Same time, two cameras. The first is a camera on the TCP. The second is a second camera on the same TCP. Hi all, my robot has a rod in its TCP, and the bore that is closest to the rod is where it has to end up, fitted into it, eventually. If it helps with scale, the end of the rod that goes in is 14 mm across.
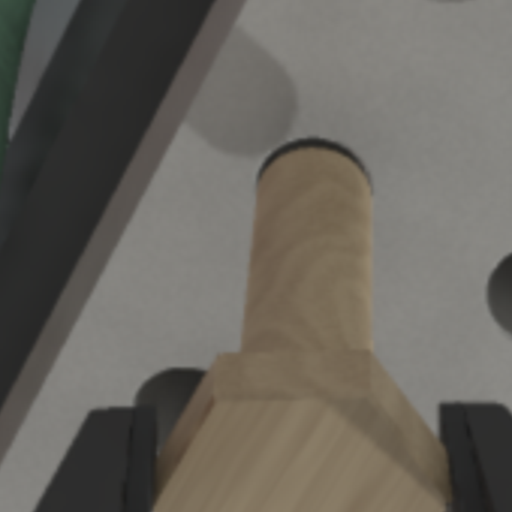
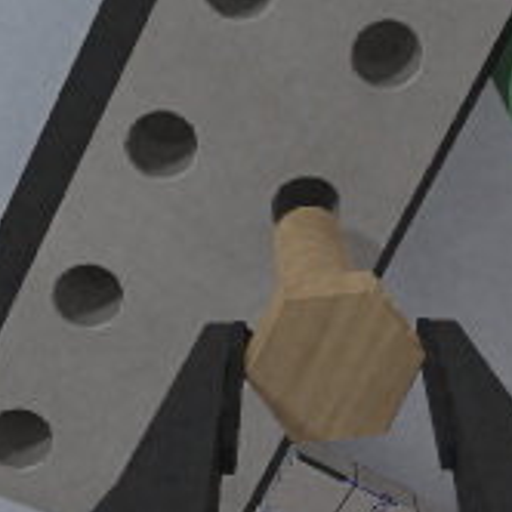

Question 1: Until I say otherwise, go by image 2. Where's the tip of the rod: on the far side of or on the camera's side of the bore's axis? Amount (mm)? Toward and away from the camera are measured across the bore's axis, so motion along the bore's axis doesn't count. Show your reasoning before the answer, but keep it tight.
Image 2: tip at [308, 238], bore at [307, 209]
Image 1: tip at [313, 198], bore at [311, 191]
Let g be the gap along the axis, d the offset away from image 2's camera, and s the offset to the right in image 2
s ≈ -0.5 mm
In image 2 it looks 5.8 mm out along the axis: 0.39 g + 0.92 d = 5.8
In image 1 it looks 0.9 mm out along the axis: 0.46 g - 0.88 d + 0.07 s = 0.9
Solving: g = 7.8 mm, d = 3.0 mm
Answer: 3.0 mm to the far side
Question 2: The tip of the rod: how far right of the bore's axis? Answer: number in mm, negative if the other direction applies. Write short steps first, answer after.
Tip at [308, 238], bore at [307, 209]
Gap along the axis ≈ 7.8 mm
Pushed straight in, it lands at [306, 223]
Its miss has a component of 2.2 px left
Scale that way ≈ 4.76 px/mm
Offset = 2.2 / 4.76 = 0.5 mm
Answer: -0.5
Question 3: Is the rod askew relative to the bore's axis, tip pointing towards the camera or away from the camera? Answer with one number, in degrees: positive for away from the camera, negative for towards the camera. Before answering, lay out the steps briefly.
If it were straight, the rod would be seen about 24° from end-on
It's seen about 21° from end-on
Its back end leans 24 - 21 = 3° towards the camera, so its tip points away from the camera
Answer: 3
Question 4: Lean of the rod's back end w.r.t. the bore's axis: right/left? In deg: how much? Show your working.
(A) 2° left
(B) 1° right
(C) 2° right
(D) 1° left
Tip at [308, 238]
50 mm back along its center line: [332, 353]
If it were straight, that would be at [322, 370]
The difference has a component of 12.2 px right
At about 6.35 px/mm, that's 12.2 / 6.35 = 1.9 mm
Its back end leans asin(1.9 / 50) = 2° that way, so its tip points left
Answer: C
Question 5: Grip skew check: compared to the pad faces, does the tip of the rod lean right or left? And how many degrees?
4° left
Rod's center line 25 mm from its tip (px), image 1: [308, 319]
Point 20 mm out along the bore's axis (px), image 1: [313, 272]
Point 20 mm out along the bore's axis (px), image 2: [312, 250]
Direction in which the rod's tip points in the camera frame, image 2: [-0.10, -0.16, 0.98]
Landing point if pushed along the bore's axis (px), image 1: [313, 169]
